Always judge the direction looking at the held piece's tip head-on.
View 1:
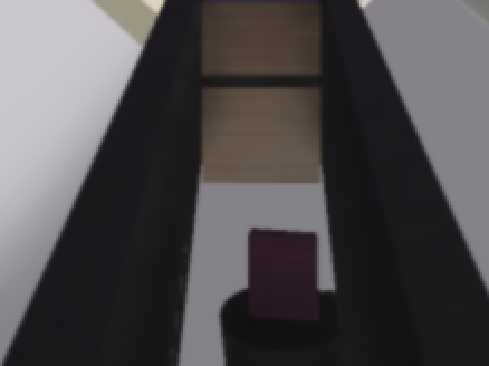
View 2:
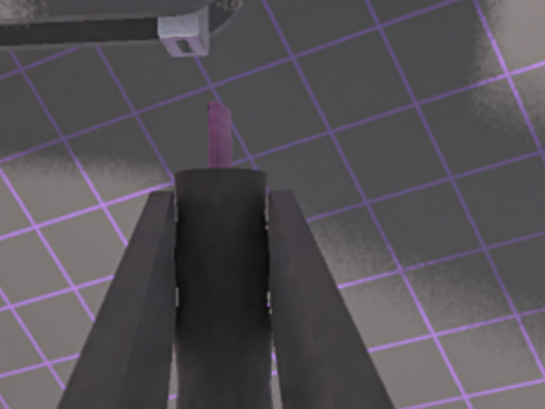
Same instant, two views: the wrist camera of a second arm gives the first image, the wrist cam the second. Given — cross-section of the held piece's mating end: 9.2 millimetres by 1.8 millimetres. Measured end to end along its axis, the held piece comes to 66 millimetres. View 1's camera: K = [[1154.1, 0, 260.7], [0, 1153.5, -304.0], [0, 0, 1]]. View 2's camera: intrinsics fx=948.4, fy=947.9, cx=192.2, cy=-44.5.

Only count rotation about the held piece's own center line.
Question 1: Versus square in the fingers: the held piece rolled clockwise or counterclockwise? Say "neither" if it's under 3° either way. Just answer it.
clockwise
